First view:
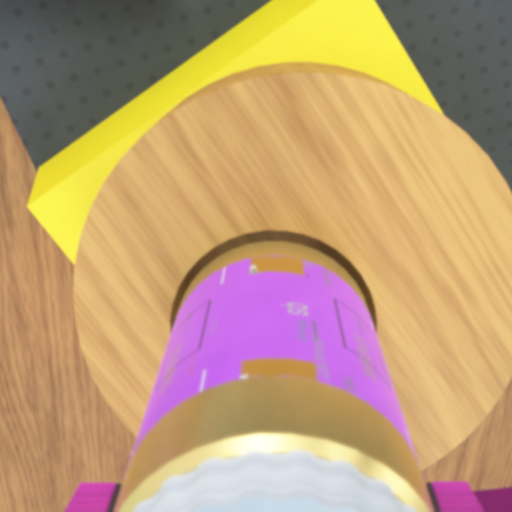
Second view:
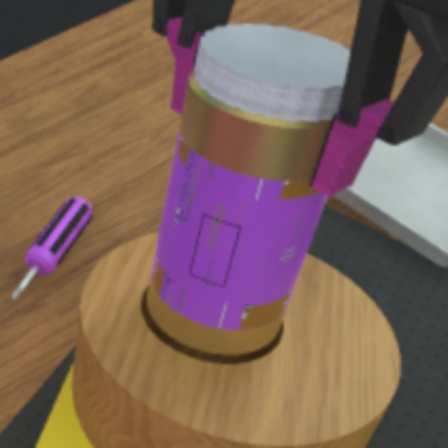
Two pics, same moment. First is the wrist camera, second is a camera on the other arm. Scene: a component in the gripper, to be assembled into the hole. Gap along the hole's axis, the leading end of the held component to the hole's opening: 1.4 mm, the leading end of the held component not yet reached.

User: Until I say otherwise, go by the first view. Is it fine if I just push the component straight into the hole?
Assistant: Yes. It's lined up and straight, so slide it straight in.
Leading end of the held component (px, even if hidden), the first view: (273, 331)
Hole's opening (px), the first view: (273, 329)
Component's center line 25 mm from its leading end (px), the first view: (273, 366)
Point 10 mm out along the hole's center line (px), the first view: (273, 342)
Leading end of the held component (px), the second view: (212, 310)
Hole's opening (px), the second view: (211, 312)
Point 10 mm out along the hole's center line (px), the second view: (216, 296)
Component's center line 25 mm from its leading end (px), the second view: (223, 269)
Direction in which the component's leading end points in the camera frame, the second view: [-0.09, 0.76, 0.64]
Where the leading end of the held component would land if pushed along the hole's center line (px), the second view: (211, 312)
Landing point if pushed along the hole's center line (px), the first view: (273, 329)
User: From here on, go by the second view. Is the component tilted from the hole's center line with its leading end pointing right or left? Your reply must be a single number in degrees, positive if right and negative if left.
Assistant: 0
